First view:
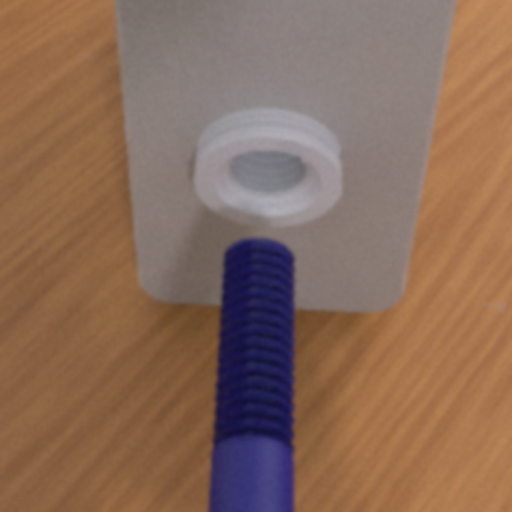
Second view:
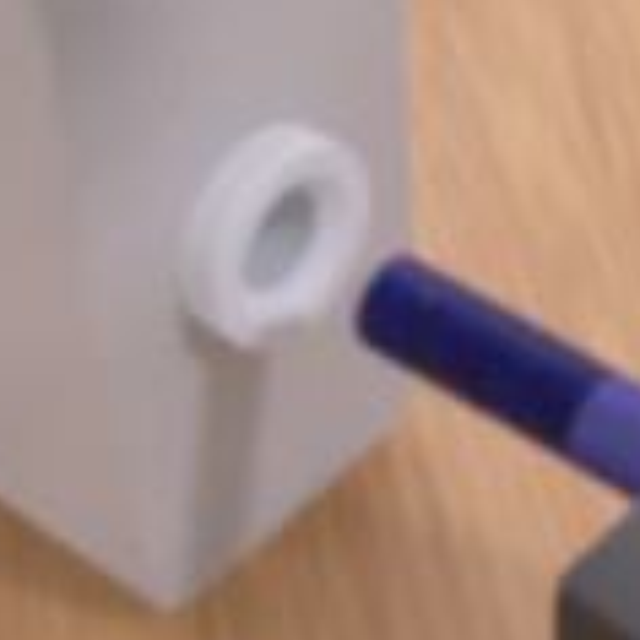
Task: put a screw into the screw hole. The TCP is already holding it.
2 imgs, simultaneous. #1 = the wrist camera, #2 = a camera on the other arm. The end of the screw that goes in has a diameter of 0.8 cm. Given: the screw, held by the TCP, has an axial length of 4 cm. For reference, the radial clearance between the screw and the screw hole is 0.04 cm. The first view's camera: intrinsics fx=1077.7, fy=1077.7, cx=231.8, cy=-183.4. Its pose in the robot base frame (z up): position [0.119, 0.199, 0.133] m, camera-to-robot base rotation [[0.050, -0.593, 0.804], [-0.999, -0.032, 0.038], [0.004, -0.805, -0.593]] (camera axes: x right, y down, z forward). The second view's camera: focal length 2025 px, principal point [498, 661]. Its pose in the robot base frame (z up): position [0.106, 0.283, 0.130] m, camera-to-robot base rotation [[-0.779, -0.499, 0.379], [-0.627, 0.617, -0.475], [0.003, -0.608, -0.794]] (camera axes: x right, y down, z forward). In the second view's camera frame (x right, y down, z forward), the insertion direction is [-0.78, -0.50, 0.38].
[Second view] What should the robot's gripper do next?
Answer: Move the screw 1 mm away from the viewer. Then push it straight in.
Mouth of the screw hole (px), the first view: [267, 184]
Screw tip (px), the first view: [259, 256]
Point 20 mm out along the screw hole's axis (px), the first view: [263, 354]
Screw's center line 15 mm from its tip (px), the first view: [254, 398]
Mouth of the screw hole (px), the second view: [296, 250]
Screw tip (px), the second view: [385, 299]
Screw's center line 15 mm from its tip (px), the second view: [540, 387]
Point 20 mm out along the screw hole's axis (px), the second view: [495, 363]
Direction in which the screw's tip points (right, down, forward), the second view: [-0.78, -0.50, 0.38]
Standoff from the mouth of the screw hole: 10 mm
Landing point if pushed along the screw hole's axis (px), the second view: [288, 244]
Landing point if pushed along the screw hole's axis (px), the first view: [261, 178]
